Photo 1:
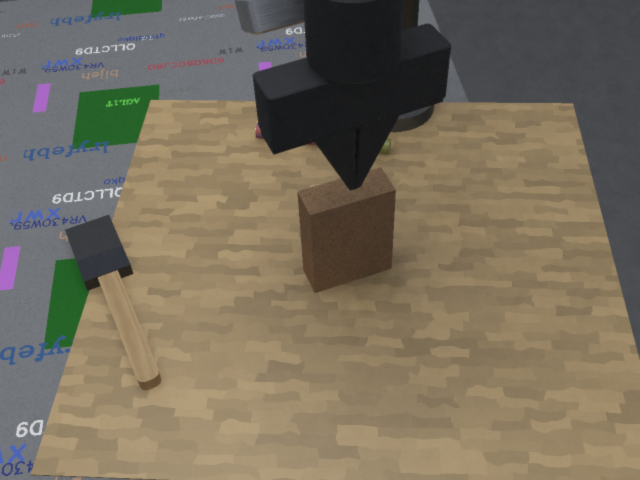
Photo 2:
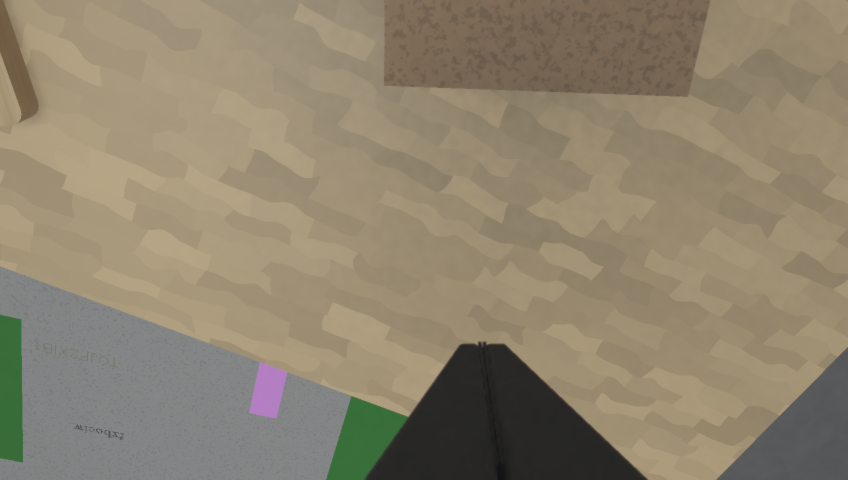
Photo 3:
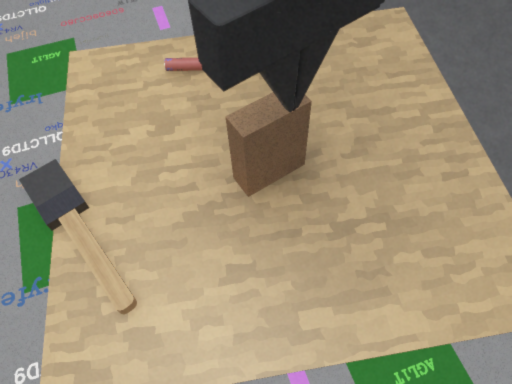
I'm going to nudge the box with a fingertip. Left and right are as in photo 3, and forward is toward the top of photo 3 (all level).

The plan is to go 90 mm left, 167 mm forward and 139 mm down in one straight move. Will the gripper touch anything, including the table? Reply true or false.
false
